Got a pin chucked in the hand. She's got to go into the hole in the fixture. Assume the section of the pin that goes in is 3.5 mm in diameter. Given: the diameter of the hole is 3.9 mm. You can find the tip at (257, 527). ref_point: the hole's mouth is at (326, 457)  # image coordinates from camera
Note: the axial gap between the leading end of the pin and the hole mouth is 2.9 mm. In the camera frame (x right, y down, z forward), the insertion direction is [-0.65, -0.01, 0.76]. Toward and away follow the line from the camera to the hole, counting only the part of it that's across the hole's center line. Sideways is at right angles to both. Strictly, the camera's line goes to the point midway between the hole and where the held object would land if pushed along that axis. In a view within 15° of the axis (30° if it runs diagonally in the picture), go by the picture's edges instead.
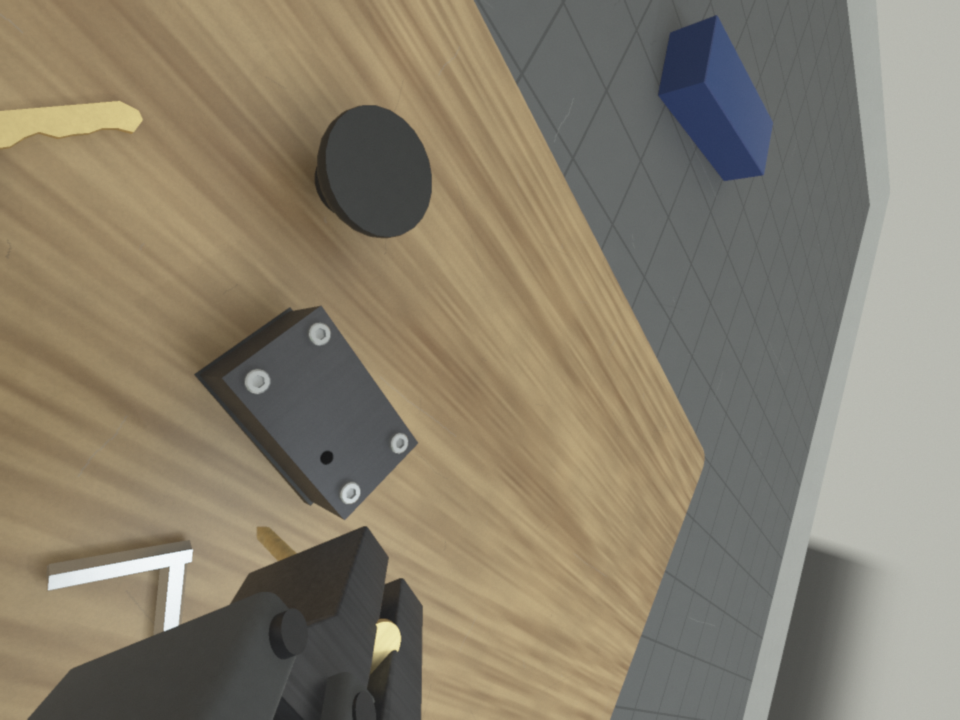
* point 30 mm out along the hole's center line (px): (382, 478)
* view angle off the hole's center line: 26 degrees
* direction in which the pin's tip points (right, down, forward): [-0.64, -0.05, 0.76]
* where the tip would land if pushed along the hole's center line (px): (253, 524)

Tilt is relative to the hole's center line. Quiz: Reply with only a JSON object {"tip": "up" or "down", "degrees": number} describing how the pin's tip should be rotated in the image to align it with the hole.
{"tip": "down", "degrees": 2}

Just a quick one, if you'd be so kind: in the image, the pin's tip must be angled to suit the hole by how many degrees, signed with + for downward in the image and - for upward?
+2°

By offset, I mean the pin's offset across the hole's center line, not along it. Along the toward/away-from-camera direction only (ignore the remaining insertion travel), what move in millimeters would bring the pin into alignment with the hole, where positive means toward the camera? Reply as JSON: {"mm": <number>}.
{"mm": -6.8}

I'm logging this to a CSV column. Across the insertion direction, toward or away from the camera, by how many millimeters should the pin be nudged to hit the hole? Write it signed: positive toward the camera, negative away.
-6.8
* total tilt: 2 degrees
